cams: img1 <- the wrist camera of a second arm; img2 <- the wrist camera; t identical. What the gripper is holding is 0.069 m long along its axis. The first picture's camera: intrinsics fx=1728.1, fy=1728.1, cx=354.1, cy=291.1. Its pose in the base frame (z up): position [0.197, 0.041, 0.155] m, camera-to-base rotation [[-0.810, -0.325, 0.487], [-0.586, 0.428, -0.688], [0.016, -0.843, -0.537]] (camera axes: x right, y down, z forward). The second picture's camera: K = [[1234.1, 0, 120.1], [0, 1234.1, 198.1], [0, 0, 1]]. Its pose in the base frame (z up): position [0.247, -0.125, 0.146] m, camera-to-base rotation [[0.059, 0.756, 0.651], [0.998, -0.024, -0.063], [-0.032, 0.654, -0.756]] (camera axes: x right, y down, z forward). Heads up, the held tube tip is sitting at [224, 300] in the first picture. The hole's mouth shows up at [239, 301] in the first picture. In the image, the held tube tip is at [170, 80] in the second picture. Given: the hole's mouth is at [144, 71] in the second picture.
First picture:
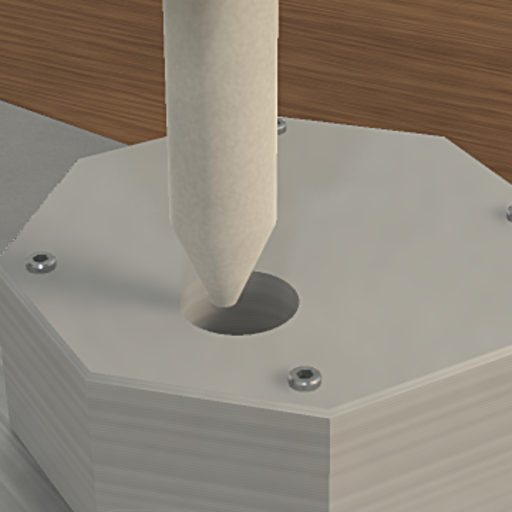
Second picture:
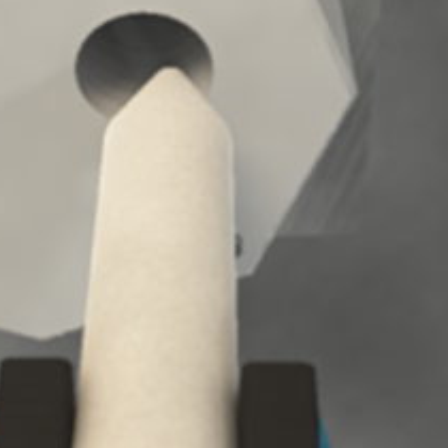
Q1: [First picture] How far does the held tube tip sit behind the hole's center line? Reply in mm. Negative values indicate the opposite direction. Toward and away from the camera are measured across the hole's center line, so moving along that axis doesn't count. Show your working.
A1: The first picture: tip at [224, 300], hole at [239, 301]
The second picture: tip at [170, 80], hole at [144, 71]
Let g be the gap along the axis, d the offset away from the first picture's camera, and s the offset to the right in the first picture
s ≈ -2.3 mm
In the first picture it looks 0.3 mm out along the axis: 0.84 g + 0.54 d = 0.3
In the second picture it looks 3.5 mm across the axis (right is positive): -0.72 d - 0.7 s = 3.5
Solving: g = 2.0 mm, d = -2.6 mm
Answer: -2.6

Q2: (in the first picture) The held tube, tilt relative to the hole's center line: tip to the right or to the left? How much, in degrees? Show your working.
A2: Tip at [224, 300]
30 mm back along its center line: [221, 122]
If it were straight, that would be at [218, 123]
The difference has a component of 3.1 px to the right
At about 7.01 px/mm, that's 3.1 / 7.01 = 0.4 mm
Its tail end leans asin(0.4 / 30) = 1° that way, so its tip points to the left
Answer: Left, 1°
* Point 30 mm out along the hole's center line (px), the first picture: [235, 128]
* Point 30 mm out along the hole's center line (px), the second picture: [139, 221]
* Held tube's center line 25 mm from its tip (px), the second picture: [165, 204]
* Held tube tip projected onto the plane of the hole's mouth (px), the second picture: [170, 70]
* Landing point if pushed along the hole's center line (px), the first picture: [224, 311]

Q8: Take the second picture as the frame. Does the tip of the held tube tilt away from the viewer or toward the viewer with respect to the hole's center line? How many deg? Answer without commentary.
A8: 0°

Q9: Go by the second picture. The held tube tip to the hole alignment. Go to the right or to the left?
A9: Left

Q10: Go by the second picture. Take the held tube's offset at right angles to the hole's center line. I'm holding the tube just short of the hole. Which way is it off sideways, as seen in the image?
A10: Right.
